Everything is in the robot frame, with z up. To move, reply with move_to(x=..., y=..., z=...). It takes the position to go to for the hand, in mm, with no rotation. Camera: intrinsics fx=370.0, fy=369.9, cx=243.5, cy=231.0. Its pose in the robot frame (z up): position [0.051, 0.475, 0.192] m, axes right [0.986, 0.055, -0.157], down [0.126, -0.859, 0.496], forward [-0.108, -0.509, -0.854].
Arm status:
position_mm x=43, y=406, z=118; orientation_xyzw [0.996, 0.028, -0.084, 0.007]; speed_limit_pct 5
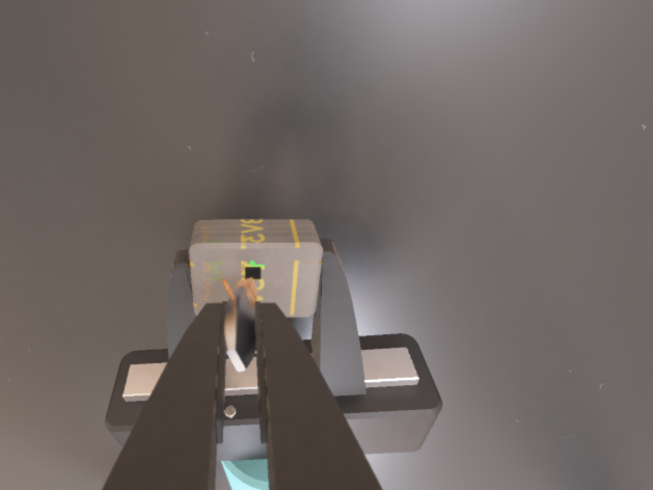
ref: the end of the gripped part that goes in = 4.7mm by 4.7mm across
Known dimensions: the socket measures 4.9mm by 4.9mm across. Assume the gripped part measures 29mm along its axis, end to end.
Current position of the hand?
x=43, y=406, z=118
